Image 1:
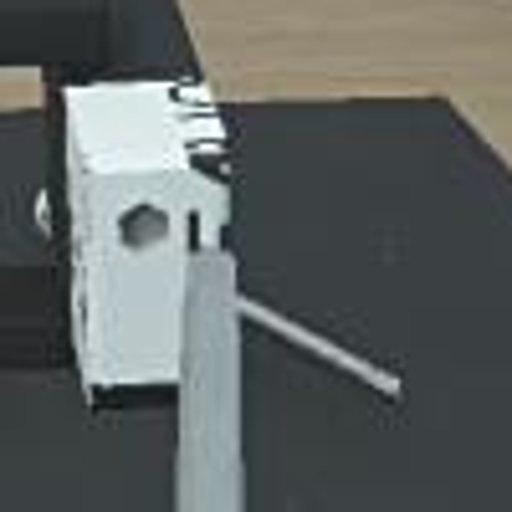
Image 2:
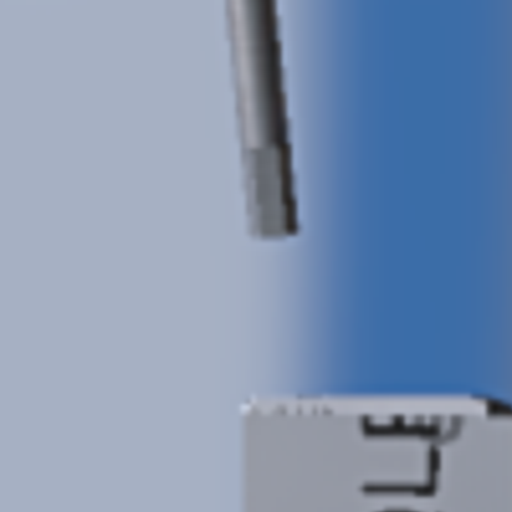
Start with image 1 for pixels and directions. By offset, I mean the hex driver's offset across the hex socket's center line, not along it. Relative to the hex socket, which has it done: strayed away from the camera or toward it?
toward
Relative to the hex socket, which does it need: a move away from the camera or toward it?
away
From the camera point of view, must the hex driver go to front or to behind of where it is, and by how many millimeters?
To behind, 3 mm
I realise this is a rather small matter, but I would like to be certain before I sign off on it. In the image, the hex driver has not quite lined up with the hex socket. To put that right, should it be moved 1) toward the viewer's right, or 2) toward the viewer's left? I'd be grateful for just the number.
2
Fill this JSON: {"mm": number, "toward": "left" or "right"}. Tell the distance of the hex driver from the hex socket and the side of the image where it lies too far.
{"mm": 5, "toward": "right"}
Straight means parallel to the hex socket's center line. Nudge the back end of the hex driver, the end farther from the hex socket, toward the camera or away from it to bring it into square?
Away from it
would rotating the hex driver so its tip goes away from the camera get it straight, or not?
no
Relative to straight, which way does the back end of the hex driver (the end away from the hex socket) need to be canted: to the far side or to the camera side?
Far side
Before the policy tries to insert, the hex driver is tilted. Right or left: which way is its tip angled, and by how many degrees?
Right, 7 degrees
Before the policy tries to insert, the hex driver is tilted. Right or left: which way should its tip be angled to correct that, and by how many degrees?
Left, 7 degrees
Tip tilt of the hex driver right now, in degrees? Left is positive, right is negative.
-7°
